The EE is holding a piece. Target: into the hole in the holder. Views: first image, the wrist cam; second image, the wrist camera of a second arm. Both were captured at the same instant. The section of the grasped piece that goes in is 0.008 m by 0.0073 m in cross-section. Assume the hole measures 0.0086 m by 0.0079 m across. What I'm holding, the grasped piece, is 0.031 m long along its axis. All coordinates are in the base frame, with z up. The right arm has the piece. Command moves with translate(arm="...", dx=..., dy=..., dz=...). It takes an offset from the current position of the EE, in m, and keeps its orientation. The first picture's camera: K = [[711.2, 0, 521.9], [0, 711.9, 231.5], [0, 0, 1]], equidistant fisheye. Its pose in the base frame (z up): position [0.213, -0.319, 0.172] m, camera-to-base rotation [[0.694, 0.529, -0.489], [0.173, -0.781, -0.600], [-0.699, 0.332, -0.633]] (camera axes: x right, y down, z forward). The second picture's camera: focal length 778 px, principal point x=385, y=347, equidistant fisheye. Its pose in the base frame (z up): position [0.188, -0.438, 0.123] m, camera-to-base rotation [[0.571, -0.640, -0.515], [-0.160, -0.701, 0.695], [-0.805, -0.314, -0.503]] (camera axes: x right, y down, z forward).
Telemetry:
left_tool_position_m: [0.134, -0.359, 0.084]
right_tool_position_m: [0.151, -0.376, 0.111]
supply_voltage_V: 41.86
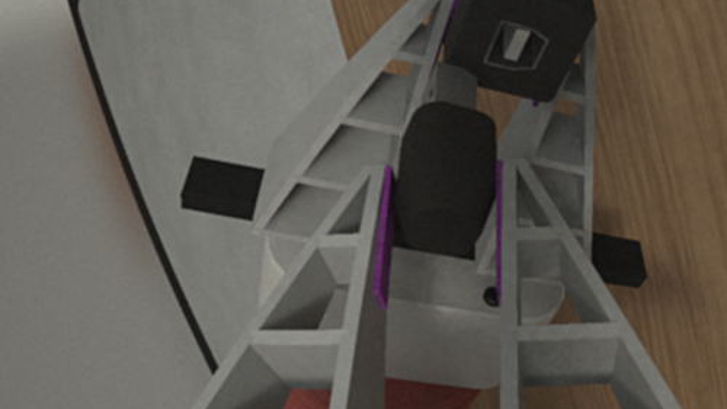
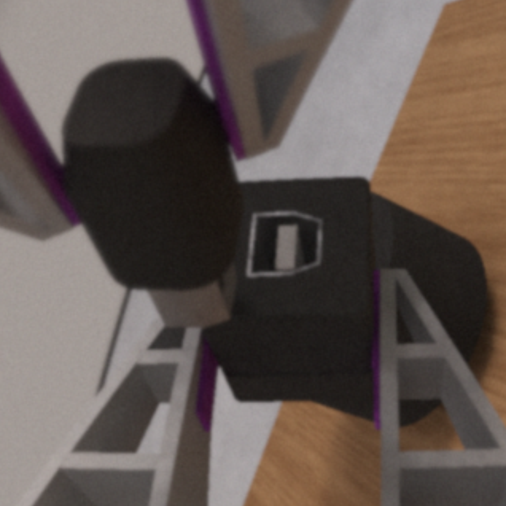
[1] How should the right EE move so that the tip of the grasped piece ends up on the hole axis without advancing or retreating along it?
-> translate(arm="right", dx=0.008, dy=0.007, dz=-0.006)

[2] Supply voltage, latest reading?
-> 41.86 V
